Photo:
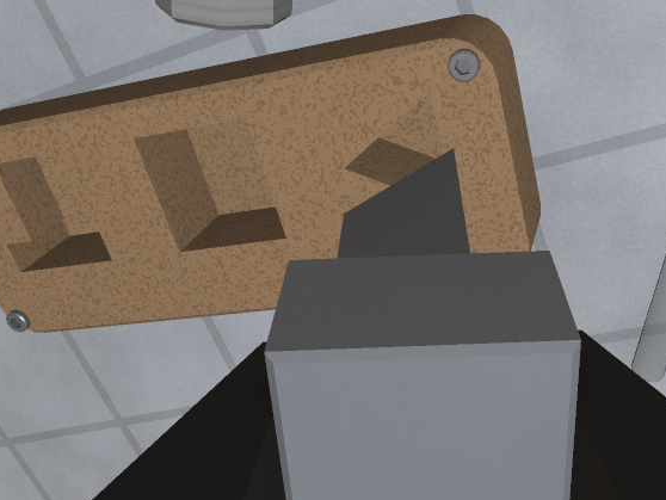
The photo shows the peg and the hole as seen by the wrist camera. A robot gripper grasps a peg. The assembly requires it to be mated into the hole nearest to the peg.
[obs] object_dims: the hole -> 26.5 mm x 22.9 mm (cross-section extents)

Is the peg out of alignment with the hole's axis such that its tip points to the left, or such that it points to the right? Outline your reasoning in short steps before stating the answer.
Tip at [417, 211]
50 mm back along its center line: [422, 342]
If it were straight, that would be at [339, 346]
The difference has a component of 81.1 px to the right
At about 6.55 px/mm, that's 81.1 / 6.55 = 12.4 mm
Its tail end leans asin(12.4 / 50) = 14° that way, so its tip points to the left
Answer: left
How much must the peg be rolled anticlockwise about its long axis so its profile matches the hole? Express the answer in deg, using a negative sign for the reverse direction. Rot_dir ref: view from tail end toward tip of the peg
12
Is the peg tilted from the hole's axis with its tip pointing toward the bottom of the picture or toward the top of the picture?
down
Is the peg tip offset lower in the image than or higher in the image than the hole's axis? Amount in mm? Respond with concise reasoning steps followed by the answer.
Tip at [417, 211], hole at [409, 158]
Gap along the axis ≈ 16.1 mm
Pushed straight in, it lands at [435, 180]
Its miss has a component of 20.0 px toward the bottom of the picture
Scale that way ≈ 4.41 px/mm
Offset = 20.0 / 4.41 = 4.5 mm
Answer: 4.5 mm lower
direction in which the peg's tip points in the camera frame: [-0.02, -0.50, 0.87]
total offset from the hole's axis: 7.2 mm
